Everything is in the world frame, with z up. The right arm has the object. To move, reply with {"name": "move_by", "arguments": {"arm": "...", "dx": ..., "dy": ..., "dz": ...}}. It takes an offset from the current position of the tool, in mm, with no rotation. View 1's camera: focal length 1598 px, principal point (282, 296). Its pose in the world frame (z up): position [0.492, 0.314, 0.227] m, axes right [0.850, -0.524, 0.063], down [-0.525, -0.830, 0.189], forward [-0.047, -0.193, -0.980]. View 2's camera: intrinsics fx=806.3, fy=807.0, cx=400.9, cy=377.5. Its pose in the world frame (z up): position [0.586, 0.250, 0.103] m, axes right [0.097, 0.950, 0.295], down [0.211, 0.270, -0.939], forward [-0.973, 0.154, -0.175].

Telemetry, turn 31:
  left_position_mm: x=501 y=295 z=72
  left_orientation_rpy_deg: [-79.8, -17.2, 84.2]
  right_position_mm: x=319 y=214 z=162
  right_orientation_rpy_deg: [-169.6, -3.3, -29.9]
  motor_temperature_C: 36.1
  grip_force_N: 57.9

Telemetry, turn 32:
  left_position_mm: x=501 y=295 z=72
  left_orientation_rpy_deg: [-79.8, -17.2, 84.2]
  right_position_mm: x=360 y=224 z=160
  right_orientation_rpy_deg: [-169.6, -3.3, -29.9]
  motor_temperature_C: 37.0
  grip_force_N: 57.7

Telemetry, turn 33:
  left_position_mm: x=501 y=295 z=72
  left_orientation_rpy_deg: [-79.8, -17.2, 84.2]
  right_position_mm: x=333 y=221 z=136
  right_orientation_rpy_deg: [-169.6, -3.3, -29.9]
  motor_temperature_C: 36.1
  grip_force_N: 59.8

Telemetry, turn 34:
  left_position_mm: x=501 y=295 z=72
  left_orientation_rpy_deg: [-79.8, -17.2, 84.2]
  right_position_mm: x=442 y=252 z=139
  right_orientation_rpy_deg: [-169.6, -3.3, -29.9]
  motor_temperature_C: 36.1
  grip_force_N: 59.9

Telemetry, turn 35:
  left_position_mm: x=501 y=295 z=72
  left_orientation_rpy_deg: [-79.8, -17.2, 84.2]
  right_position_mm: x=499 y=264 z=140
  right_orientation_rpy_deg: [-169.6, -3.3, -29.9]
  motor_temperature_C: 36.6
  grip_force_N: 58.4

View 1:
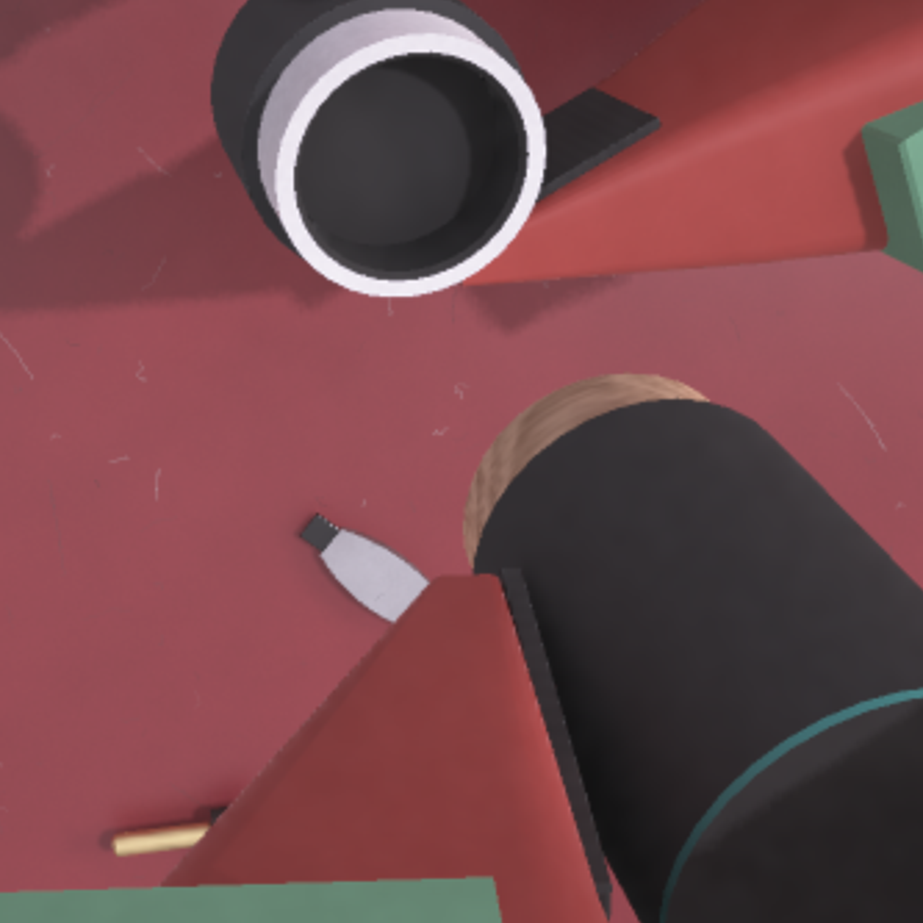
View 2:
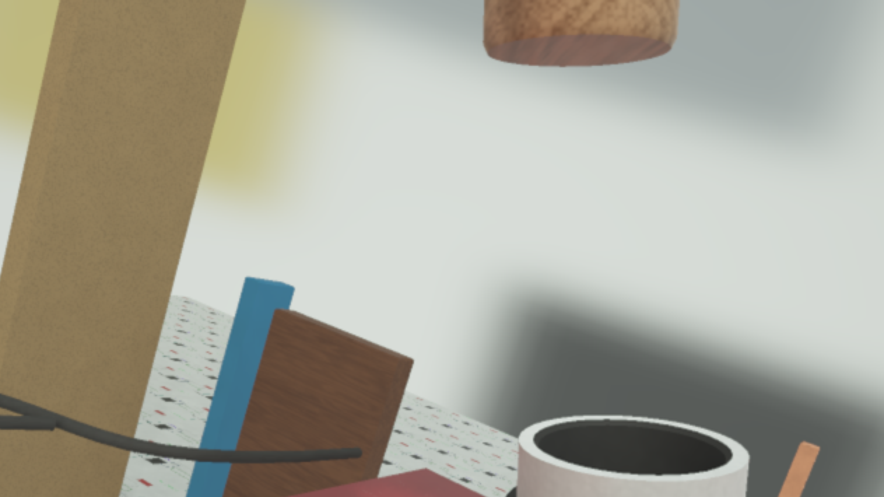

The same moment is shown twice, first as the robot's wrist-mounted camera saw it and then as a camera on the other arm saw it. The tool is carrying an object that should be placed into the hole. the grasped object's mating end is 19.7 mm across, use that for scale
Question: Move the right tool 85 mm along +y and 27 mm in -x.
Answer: {"name": "move_by", "arguments": {"arm": "right", "dx": -27, "dy": 85, "dz": 0}}
